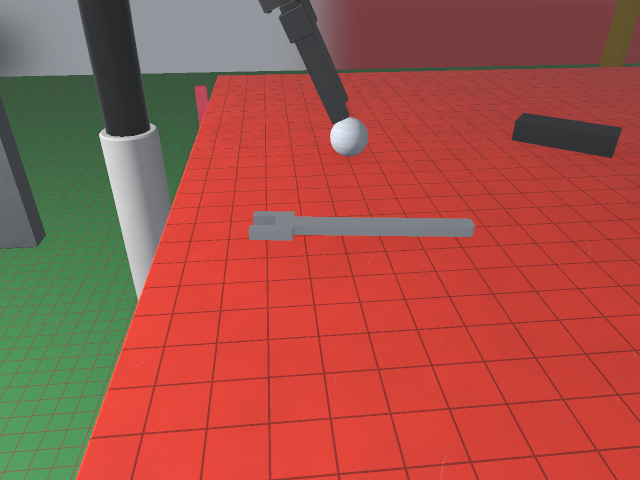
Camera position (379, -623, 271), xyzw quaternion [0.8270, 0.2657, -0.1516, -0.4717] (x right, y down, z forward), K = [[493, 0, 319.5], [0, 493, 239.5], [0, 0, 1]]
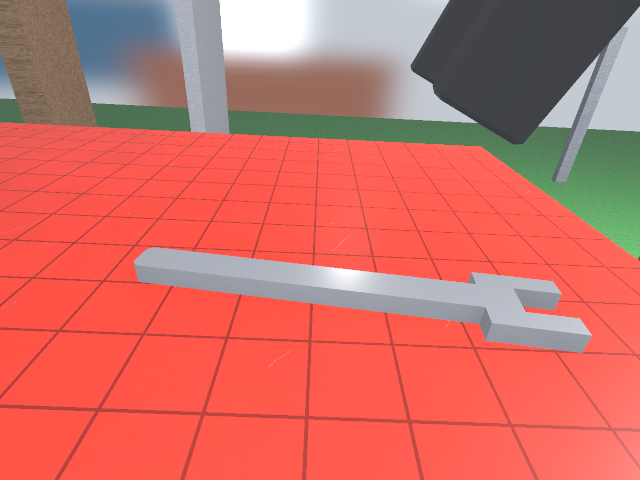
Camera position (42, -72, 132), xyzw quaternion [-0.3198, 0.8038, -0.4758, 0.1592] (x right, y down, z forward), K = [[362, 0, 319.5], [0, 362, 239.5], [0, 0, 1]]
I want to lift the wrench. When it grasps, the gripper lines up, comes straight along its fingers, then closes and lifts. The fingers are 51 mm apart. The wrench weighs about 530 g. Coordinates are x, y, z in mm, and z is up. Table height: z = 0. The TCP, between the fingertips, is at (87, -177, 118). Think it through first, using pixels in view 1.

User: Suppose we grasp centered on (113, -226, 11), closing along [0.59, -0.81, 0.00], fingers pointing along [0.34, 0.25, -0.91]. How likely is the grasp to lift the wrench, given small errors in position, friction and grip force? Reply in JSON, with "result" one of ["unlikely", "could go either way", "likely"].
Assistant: Open fingertips: (333, 211) and (335, 233)
Their height above the table: 11 mm
Way in: clear.
The fingers overlap it by 5 mm from their tips.
Width at the pads: 19 mm
Once gripped, the pads press on it head-on.
Weight: about 530 g
Center of mass: (351, 226)
The pads can hold that.
Answer: {"result": "likely"}
